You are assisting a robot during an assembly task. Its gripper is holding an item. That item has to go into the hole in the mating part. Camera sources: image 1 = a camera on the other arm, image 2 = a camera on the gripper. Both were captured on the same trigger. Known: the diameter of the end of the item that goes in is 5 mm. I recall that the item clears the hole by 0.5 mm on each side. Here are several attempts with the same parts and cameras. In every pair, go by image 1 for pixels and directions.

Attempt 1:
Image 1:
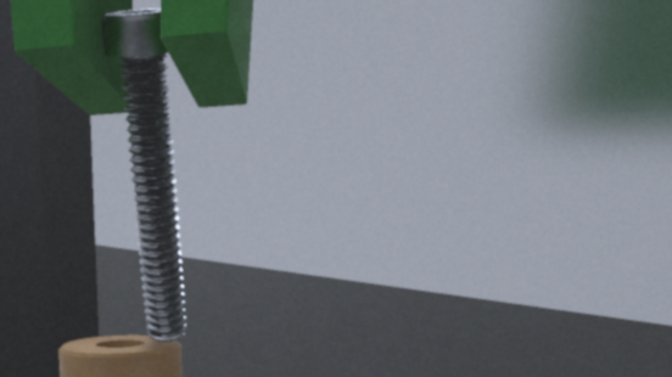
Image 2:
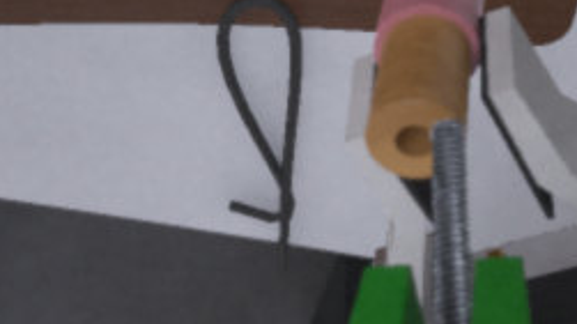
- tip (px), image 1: [167, 332]
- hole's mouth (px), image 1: [120, 343]

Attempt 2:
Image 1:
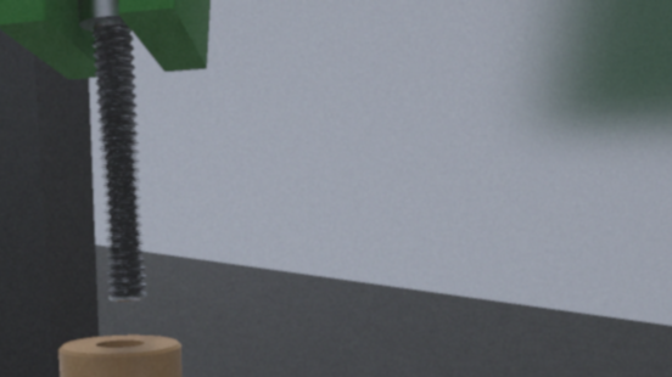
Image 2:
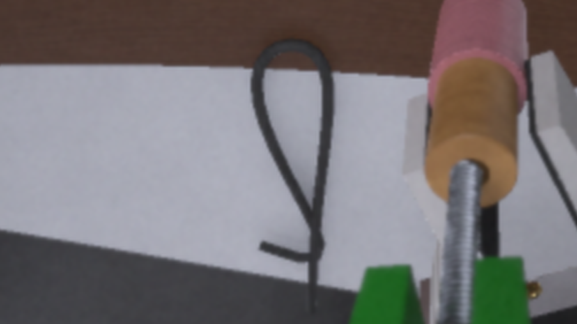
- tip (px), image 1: [127, 298]
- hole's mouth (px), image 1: [120, 343]

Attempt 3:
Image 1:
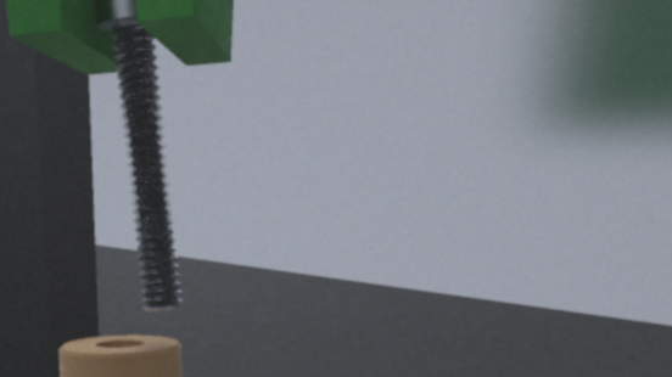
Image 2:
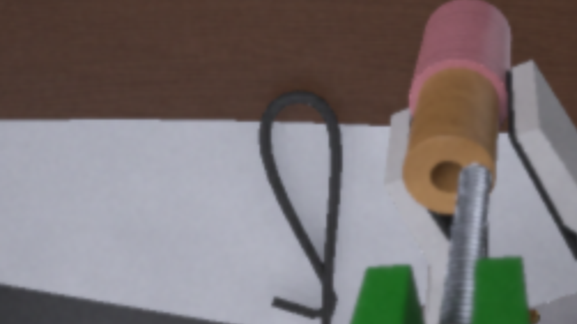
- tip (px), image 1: [162, 307]
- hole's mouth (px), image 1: [120, 343]

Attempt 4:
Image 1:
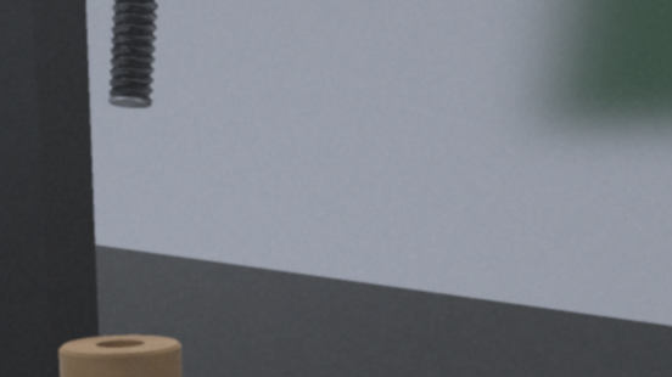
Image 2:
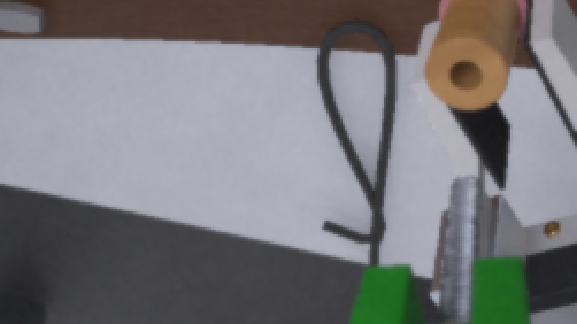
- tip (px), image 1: [130, 104]
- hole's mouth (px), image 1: [120, 343]
